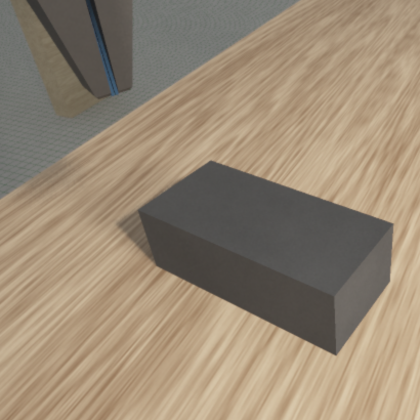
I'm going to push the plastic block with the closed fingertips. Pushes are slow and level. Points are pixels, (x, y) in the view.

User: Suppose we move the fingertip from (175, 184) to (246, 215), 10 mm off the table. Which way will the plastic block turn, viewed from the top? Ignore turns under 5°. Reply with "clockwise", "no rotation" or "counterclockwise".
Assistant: clockwise
